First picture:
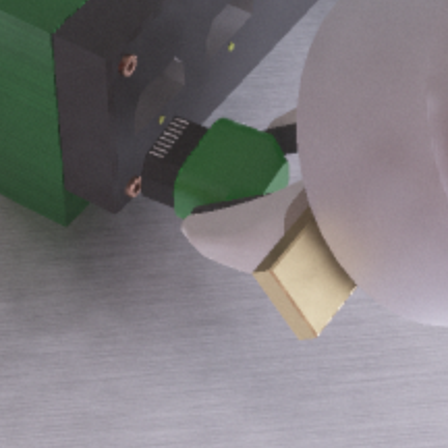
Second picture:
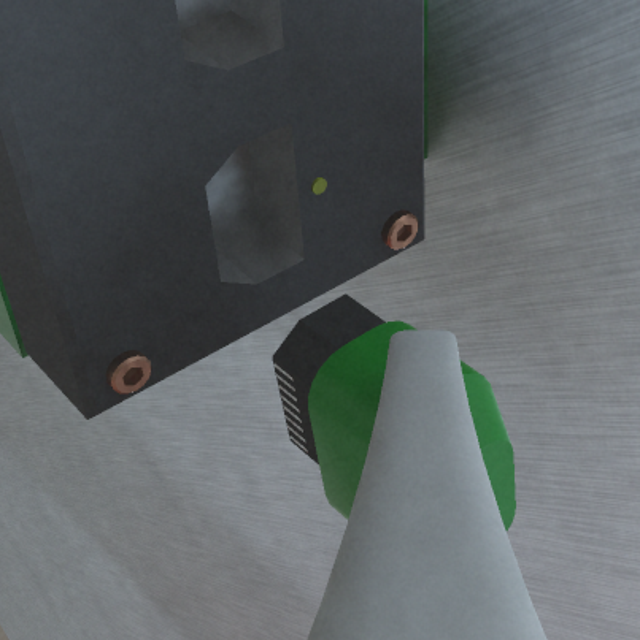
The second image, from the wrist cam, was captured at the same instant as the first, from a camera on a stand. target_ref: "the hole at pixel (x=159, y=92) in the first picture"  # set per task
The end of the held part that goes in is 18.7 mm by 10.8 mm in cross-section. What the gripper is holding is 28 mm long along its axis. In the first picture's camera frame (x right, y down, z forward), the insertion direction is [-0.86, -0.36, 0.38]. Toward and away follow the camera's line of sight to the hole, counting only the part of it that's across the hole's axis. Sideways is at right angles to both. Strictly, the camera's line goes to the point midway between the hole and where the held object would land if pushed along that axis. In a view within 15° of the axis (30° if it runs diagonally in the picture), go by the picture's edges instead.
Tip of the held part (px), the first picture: [161, 150]
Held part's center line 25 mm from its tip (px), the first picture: [260, 189]
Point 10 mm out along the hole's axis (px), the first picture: [195, 109]
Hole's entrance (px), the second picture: [256, 214]
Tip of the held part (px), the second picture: [317, 376]
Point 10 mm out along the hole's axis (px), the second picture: [309, 258]
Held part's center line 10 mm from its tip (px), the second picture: [371, 418]
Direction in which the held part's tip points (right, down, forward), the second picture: [-0.66, -0.48, 0.57]
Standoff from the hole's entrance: 11.7 mm
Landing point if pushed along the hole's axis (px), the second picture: [259, 323]
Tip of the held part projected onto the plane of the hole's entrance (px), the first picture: [118, 130]

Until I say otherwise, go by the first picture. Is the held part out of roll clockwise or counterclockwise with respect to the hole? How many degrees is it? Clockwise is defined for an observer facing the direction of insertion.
Counterclockwise, 1.0 deg

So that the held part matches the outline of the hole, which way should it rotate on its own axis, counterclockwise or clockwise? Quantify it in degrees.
Clockwise, 1.0 deg

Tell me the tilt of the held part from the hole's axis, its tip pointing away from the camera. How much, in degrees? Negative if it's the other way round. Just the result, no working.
-3.7

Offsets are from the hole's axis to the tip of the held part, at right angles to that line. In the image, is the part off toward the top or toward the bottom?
Bottom

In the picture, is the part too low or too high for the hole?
It's too low in the picture.

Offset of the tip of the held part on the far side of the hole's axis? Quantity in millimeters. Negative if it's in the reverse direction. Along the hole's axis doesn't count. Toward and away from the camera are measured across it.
-10.9

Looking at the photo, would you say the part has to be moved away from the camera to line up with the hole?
Yes

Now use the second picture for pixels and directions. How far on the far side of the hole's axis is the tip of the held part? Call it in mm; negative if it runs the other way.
12.9

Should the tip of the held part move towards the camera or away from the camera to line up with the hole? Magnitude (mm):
Towards, 12.9 mm
